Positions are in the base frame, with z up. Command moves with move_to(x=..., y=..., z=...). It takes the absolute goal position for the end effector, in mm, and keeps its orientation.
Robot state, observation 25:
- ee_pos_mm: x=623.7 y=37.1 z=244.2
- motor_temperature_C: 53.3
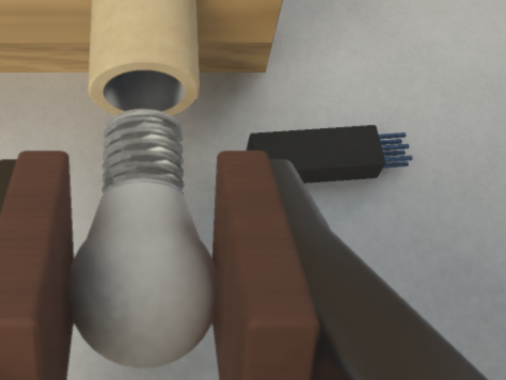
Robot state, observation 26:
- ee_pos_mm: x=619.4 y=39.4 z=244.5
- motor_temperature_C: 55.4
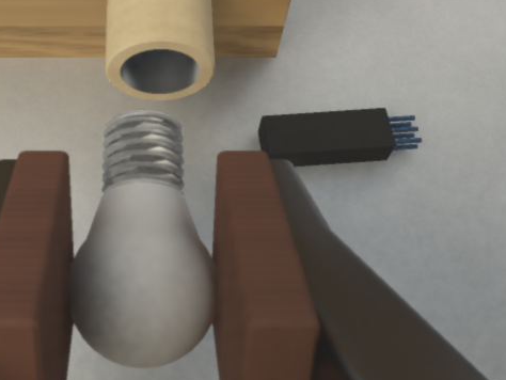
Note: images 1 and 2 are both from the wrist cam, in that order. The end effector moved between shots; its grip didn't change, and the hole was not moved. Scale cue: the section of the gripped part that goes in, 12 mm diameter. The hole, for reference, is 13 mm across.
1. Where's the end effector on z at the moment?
244.5 mm
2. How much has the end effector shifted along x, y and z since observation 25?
x=-4.3 y=2.3 z=0.3
